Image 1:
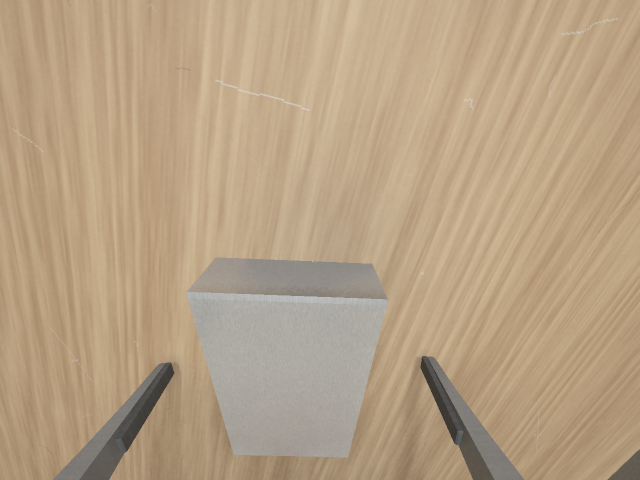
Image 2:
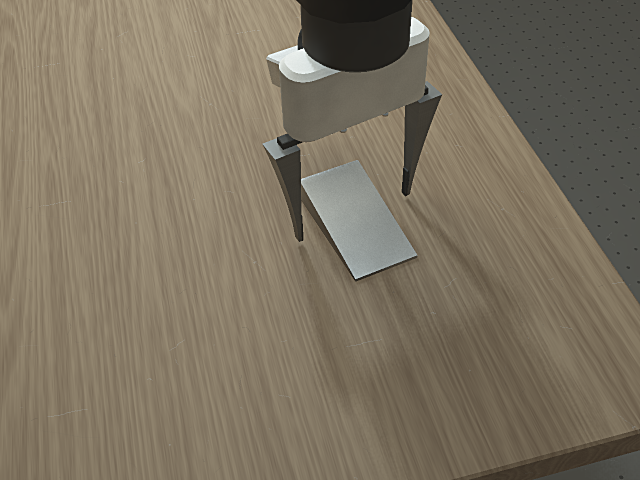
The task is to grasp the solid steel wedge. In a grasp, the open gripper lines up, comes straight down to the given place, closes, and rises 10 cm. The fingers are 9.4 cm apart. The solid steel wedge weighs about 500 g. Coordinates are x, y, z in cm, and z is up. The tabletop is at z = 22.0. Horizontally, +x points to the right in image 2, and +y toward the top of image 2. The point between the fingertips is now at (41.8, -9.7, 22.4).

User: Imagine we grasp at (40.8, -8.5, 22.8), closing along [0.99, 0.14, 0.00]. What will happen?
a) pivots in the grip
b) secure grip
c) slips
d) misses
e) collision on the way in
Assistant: b
